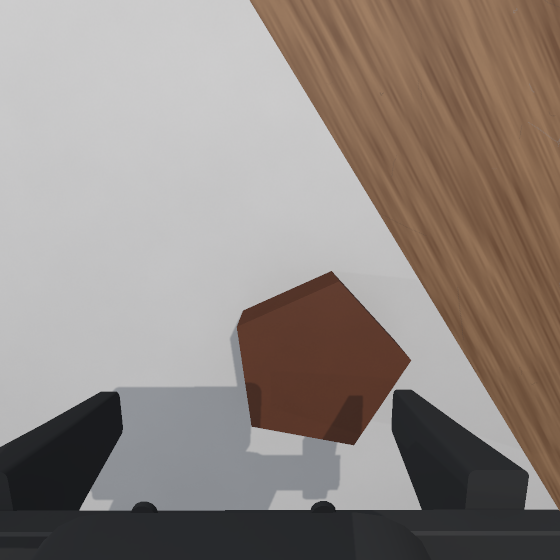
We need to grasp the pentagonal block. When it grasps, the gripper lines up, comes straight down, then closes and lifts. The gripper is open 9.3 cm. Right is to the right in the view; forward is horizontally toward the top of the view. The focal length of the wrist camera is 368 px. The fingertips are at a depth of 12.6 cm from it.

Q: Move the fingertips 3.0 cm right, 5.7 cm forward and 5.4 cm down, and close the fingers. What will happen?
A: The fingers miss it, and close on air.
